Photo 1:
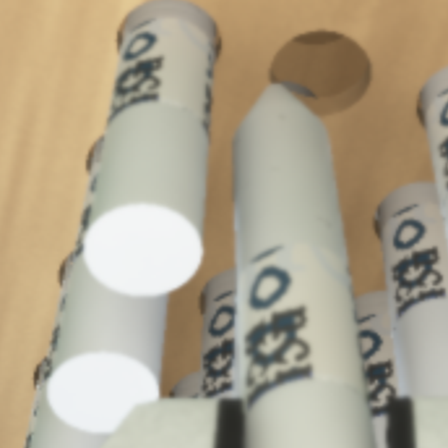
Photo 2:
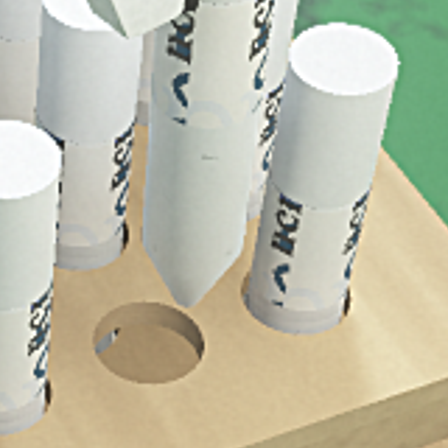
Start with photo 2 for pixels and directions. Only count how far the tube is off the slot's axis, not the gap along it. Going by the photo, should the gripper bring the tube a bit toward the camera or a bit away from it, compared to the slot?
A bit toward the camera, 3.7 mm.
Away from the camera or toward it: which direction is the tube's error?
Away from the camera.
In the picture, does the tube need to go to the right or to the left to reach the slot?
It needs to go to the left.
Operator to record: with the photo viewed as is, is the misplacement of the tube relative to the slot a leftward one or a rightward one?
Rightward
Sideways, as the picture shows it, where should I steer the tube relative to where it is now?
Further left
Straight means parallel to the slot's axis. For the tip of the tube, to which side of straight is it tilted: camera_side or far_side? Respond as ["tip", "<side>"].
["tip", "far_side"]
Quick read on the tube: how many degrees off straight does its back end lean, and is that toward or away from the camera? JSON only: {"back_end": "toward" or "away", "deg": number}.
{"back_end": "toward", "deg": 2}
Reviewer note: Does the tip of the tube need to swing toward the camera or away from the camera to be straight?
The tip needs to swing 2° toward the camera.
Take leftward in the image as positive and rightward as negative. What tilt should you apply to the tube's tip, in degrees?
2°
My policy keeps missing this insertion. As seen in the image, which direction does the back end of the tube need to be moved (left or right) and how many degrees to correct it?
Right, 2 degrees
